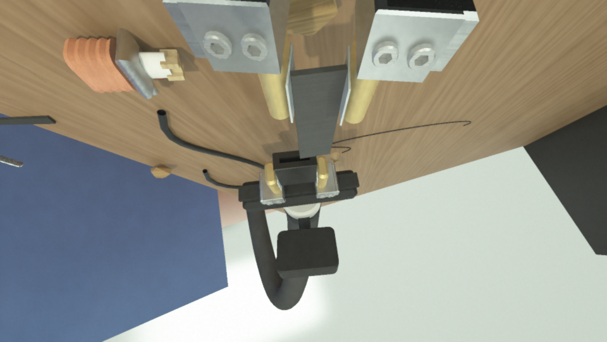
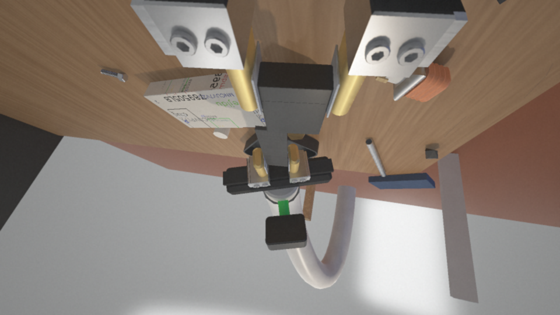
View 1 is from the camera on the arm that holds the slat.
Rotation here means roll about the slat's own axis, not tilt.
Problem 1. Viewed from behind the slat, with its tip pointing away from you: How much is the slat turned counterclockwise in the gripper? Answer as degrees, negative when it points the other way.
+13
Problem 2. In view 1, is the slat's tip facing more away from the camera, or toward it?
away
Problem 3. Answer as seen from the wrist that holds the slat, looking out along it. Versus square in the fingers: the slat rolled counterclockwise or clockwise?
counterclockwise
